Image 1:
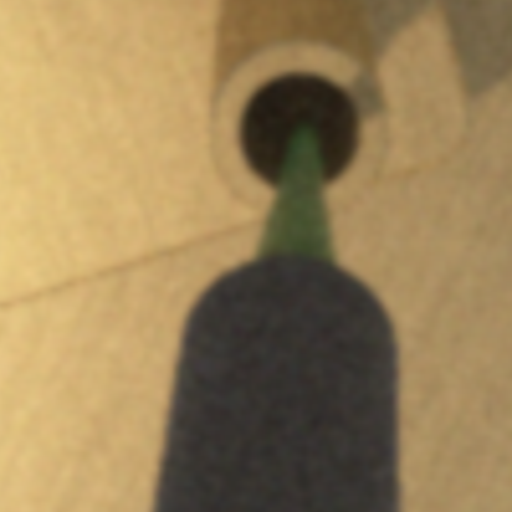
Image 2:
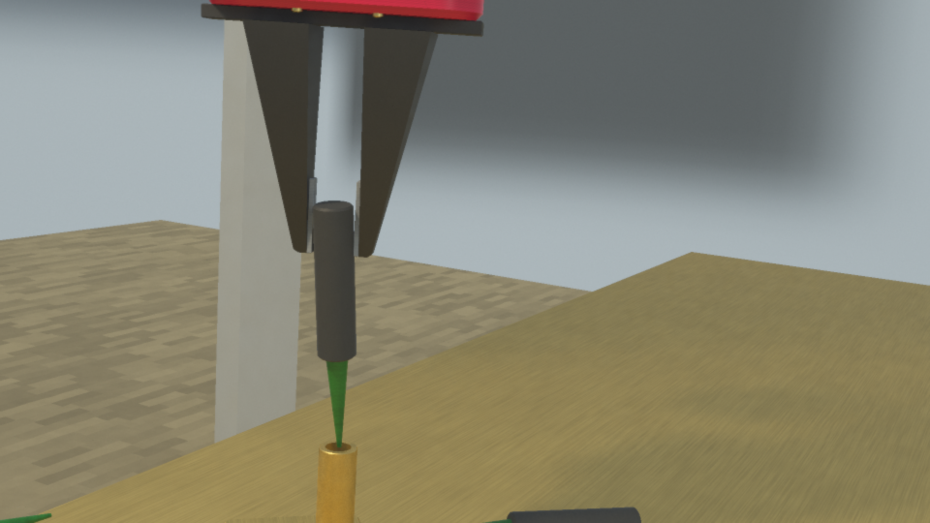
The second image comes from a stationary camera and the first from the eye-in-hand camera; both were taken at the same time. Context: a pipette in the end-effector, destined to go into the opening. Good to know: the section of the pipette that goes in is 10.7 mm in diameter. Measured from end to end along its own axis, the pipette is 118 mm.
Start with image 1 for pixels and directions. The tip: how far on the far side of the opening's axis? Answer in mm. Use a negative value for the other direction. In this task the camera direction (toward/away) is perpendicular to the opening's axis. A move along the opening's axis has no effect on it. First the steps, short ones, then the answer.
Image 1: tip at (304, 136), opening at (299, 133)
Image 2: tip at (339, 446), opening at (338, 446)
Let g be the gap along the axis, d the offset away from image 1's camera, and s the offset to the right in image 1
s ≈ 0.5 mm
In image 1 it looks 0.4 mm out along the axis: 0.26 g + 0.97 d = 0.4
In image 2 it looks 0.1 mm out along the axis: 0.94 g - 0.35 d - 0.03 s = 0.1
Solving: g = 0.3 mm, d = 0.3 mm
=> 0.3
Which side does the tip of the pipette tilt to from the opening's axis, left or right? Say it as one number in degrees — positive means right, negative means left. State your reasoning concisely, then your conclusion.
Tip at (304, 136)
50 mm back along its center line: (287, 372)
If it were straight, that would be at (317, 305)
The difference has a component of 35.1 px left
At about 12.44 px/mm, that's 35.1 / 12.44 = 2.8 mm
Its rear end leans asin(2.8 / 50) = 3° that way, so its tip points right
=> 3
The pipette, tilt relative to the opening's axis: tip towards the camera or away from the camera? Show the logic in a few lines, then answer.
Tip at (304, 136)
50 mm back along its center line: (287, 372)
If it were straight, that would be at (317, 305)
The difference has a component of 65.3 px away from the camera
At about 11.84 px/mm, that's 65.3 / 11.84 = 5.5 mm
Its rear end leans asin(5.5 / 50) = 6° that way, so its tip points towards the camera
=> Towards
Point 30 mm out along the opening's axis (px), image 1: (305, 224)
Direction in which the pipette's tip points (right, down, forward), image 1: [0.05, -0.60, 0.80]
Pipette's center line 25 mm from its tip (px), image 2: (338, 398)
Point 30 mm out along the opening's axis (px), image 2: (341, 386)
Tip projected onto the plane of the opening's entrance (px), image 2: (339, 447)
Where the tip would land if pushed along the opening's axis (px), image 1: (304, 136)
